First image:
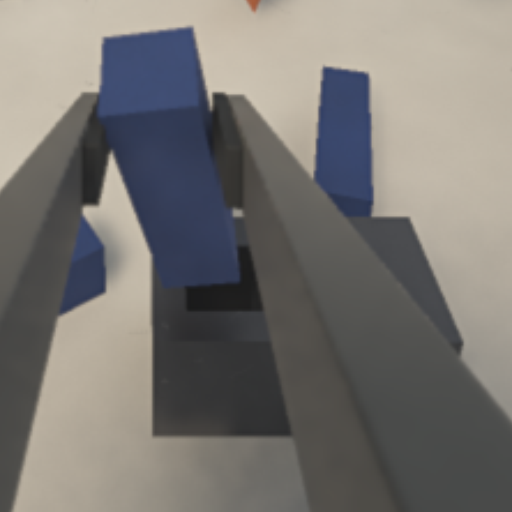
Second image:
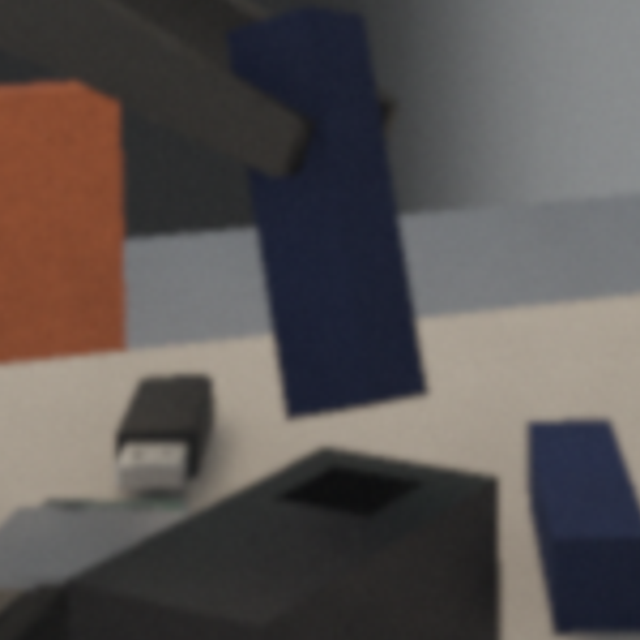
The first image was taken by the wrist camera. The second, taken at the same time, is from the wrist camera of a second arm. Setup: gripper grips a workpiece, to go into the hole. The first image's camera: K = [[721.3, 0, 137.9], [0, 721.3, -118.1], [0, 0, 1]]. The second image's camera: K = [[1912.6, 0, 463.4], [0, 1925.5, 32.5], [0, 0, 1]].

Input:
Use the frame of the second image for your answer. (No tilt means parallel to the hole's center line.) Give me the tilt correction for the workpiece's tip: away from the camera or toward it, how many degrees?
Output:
Away from the camera, 18°
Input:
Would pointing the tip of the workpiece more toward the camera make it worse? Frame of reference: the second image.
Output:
Yes
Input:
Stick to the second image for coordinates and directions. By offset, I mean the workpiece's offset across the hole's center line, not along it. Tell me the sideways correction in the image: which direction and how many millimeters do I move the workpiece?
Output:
Left, 1.4 mm
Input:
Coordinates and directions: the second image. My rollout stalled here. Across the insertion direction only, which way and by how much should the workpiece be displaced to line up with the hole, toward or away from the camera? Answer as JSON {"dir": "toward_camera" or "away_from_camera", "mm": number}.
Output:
{"dir": "toward_camera", "mm": 5.4}
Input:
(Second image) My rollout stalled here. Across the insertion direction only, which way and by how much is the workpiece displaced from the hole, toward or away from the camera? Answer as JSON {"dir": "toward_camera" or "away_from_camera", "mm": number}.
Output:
{"dir": "away_from_camera", "mm": 5.4}
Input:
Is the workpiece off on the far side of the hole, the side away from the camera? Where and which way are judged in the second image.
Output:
Yes
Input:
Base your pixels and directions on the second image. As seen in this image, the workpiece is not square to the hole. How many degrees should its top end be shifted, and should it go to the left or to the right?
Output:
8 degrees, to the right
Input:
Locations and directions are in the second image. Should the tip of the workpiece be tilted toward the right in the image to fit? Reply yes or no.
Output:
no
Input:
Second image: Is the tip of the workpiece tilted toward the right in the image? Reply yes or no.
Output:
yes
